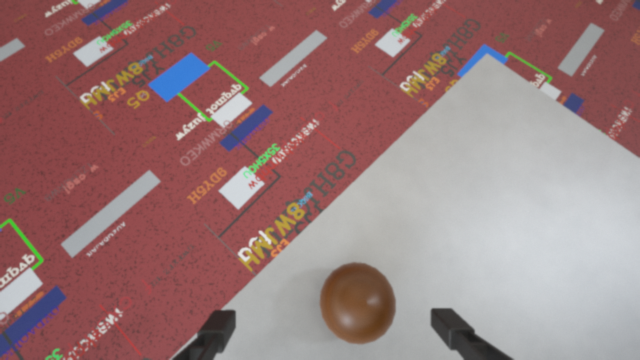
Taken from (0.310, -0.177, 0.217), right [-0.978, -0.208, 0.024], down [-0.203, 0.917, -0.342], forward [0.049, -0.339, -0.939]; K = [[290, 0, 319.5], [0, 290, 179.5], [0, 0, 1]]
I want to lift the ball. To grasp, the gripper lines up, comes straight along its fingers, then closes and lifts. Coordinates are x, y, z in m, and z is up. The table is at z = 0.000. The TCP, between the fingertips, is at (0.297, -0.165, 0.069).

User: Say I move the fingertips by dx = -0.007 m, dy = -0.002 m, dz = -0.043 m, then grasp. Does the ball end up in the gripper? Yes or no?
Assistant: Yes
